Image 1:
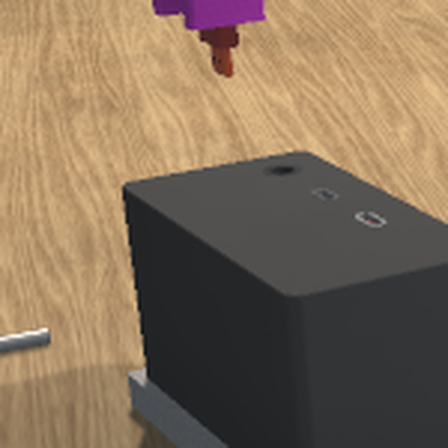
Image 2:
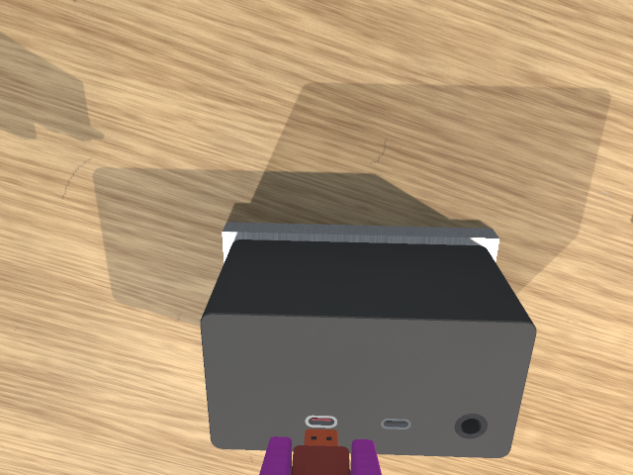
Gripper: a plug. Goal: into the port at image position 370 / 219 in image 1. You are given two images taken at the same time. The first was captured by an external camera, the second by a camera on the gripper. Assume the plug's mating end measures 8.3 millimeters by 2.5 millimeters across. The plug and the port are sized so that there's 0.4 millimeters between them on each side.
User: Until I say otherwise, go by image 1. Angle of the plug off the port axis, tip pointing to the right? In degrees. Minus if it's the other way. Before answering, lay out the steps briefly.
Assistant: Tip at [223, 73]
10 mm back along its center line: [217, 30]
If it were straight, that would be at [219, 30]
The difference has a component of 1.7 px to the left
At about 4.32 px/mm, that's 1.7 / 4.32 = 0.4 mm
Its tail end leans asin(0.4 / 10) = 2° that way, so its tip points to the right
So: 2
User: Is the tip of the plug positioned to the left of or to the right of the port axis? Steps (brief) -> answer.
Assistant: Tip at [223, 73], port at [370, 219]
Gap along the axis ≈ 42.2 mm
Pushed straight in, it lands at [241, 246]
Its miss has a component of 131.3 px to the left
Scale that way ≈ 3.96 px/mm
Offset = 131.3 / 3.96 = 33.2 mm
So: left
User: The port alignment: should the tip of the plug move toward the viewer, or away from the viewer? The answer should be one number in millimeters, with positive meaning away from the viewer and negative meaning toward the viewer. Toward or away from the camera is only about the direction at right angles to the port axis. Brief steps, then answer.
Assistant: Image 1: tip at [223, 73], port at [370, 219]
Image 2: tip at [321, 432], port at [321, 421]
Let g be the gap along the axis, d the offset away from image 1's camera, and s the offset to the right in image 1
s ≈ -33.1 mm
In image 1 it looks 35.0 mm out along the axis: 0.95 g + 0.31 d + 0.01 s = 35.0
In image 2 it looks 0.1 mm across the axis (right is positive): 0.91 d - 0.42 s = 0.1
Solving: g = 42.1 mm, d = -15.2 mm
So: 15.2
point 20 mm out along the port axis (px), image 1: [365, 142]
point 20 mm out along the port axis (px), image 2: [320, 468]
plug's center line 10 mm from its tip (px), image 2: [320, 463]
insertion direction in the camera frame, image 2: [0.03, -0.41, 0.91]
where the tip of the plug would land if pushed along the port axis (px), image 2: [324, 333]
